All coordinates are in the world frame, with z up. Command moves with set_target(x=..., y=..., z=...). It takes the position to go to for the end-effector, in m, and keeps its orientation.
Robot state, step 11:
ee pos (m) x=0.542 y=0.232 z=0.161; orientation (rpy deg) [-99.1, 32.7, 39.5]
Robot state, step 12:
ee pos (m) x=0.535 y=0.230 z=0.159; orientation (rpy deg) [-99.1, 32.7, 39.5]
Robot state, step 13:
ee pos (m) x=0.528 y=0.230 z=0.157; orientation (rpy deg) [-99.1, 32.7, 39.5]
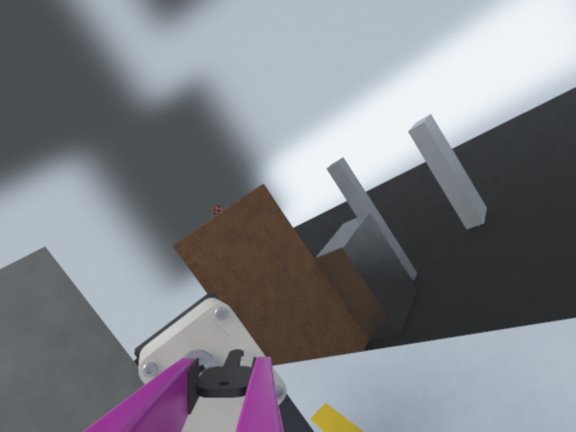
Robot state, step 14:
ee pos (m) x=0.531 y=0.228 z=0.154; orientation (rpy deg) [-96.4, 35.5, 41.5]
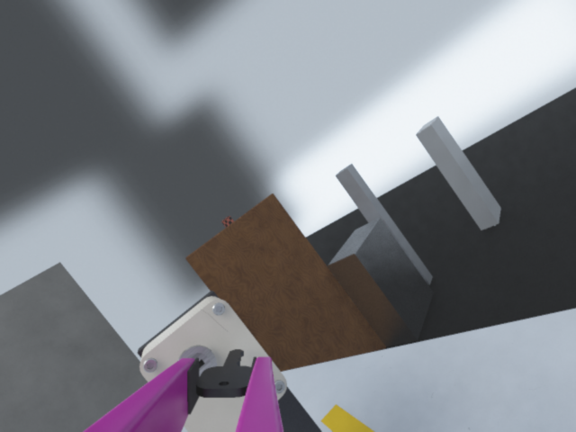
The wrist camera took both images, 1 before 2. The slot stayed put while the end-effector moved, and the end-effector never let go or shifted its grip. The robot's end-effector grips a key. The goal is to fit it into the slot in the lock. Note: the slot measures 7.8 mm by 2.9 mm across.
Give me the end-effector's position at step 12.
x=0.535 y=0.230 z=0.159
